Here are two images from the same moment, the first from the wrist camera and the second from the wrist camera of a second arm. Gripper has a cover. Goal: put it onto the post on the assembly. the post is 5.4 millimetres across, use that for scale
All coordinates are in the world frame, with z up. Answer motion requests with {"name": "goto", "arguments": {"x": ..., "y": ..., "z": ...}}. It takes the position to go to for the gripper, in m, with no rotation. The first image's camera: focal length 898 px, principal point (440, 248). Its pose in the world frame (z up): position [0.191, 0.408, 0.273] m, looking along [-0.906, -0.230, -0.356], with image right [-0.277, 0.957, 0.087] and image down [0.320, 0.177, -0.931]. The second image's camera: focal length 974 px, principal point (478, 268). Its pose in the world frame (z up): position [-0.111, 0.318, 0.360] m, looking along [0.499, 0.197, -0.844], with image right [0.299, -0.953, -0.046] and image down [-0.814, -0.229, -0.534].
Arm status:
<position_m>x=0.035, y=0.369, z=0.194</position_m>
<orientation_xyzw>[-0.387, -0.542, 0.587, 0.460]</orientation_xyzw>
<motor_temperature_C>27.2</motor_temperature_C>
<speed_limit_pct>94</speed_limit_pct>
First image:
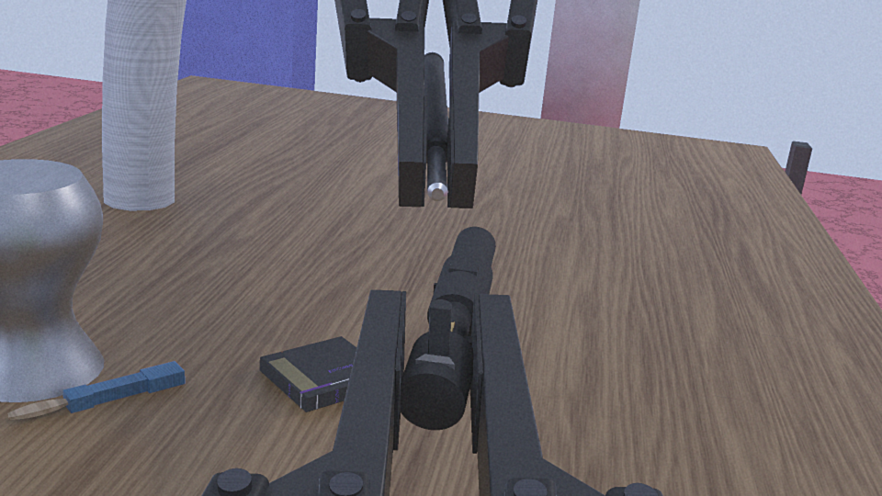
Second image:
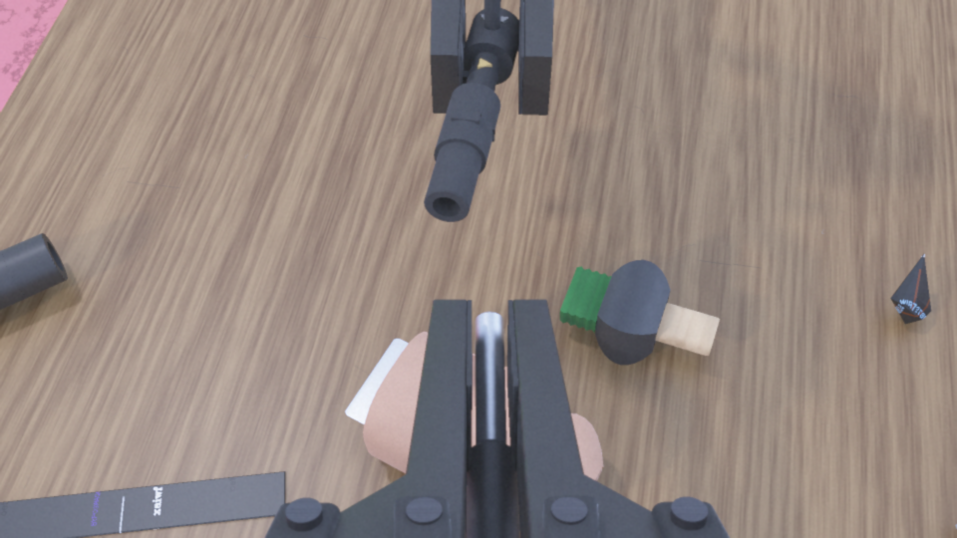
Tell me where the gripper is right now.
x=0.035, y=0.369, z=0.194

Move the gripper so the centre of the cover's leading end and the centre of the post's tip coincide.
{"name": "goto", "arguments": {"x": 0.011, "y": 0.352, "z": 0.197}}

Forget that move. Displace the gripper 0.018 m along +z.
{"name": "goto", "arguments": {"x": 0.035, "y": 0.369, "z": 0.212}}
